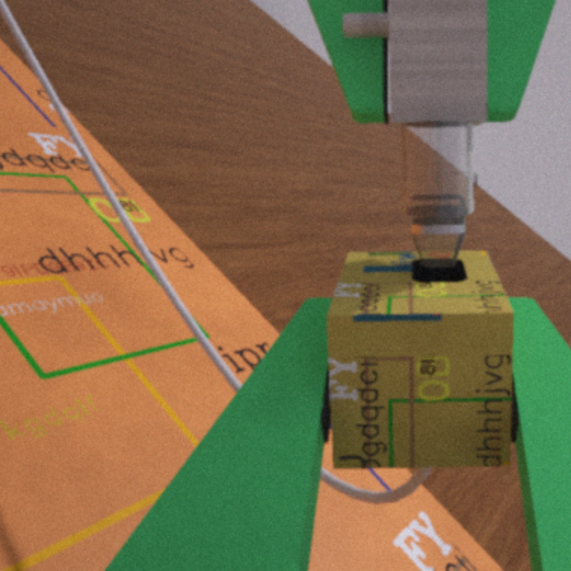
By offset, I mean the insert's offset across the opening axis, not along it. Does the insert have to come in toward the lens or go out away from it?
in
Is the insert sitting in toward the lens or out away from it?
out
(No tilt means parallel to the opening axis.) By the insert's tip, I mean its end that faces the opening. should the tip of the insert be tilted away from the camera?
yes
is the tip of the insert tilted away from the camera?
no
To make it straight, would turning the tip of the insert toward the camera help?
No
